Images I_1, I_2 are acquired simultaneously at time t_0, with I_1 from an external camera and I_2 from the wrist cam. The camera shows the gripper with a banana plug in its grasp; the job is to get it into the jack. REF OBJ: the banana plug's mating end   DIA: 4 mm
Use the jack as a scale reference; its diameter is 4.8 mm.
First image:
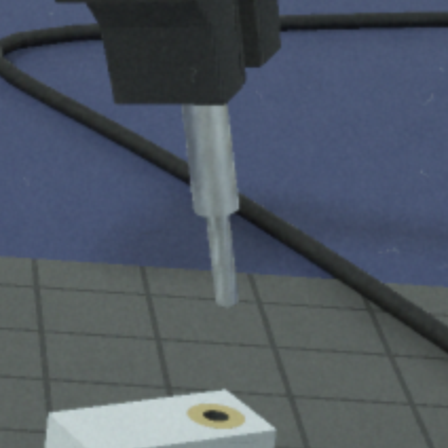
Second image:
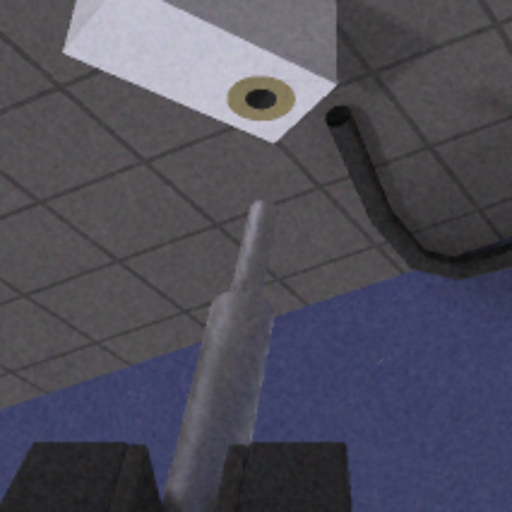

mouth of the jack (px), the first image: x=215, y=416
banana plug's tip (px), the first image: x=227, y=304
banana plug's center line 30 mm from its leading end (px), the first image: x=208, y=143
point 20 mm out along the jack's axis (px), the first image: x=227, y=310
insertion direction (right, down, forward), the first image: [-0.07, 0.97, 0.25]
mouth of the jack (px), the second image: x=261, y=99
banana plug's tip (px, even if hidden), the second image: x=264, y=208
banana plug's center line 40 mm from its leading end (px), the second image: x=206, y=480
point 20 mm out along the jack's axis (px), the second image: x=254, y=207
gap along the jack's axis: 20.5 mm
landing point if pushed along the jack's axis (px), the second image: x=270, y=96
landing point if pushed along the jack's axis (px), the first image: x=216, y=412
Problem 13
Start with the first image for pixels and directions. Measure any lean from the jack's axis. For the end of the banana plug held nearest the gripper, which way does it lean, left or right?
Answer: left
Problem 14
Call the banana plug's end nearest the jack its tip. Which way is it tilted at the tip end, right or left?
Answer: right
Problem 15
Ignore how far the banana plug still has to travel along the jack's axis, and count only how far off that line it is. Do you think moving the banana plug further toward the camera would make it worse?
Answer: No
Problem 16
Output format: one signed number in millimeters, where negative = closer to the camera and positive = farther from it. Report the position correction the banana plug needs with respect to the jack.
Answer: -1.5
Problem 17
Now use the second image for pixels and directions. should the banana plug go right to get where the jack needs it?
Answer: no
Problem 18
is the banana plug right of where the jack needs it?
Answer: yes
